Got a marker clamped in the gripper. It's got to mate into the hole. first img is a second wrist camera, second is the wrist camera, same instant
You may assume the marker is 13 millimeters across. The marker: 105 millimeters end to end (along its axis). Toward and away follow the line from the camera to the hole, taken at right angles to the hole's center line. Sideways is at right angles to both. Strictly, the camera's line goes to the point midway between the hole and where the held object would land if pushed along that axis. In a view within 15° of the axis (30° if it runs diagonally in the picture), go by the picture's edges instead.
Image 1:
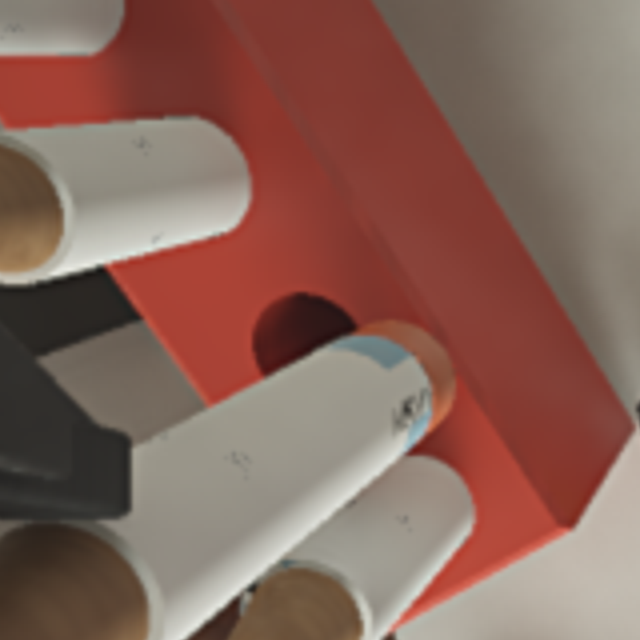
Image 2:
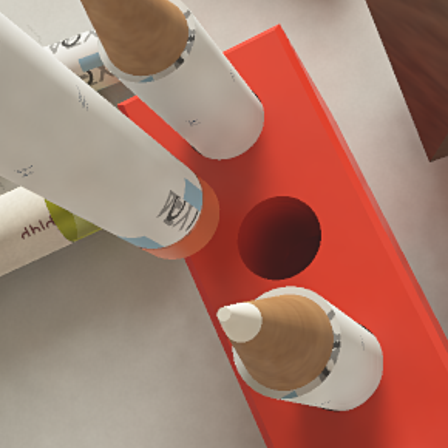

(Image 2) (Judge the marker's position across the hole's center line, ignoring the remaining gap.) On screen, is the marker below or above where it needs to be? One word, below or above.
above

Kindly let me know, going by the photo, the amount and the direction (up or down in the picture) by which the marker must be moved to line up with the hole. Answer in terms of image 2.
Down, 1 mm

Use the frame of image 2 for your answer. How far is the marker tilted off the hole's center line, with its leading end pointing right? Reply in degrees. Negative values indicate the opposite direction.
0.0

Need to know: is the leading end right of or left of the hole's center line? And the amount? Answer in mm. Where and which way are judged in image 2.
13 mm left

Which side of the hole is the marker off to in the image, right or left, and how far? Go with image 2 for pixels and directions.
Left, 13 mm
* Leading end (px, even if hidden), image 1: (399, 377)
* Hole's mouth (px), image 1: (309, 350)
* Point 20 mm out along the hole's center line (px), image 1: (244, 383)
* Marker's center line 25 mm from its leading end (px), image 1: (325, 427)
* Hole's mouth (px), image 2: (279, 237)
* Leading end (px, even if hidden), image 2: (178, 217)
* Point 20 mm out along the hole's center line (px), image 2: (250, 212)
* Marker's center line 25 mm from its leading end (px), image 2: (122, 180)
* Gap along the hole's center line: 10 mm
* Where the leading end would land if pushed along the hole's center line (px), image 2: (197, 229)
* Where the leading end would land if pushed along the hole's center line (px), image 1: (423, 360)
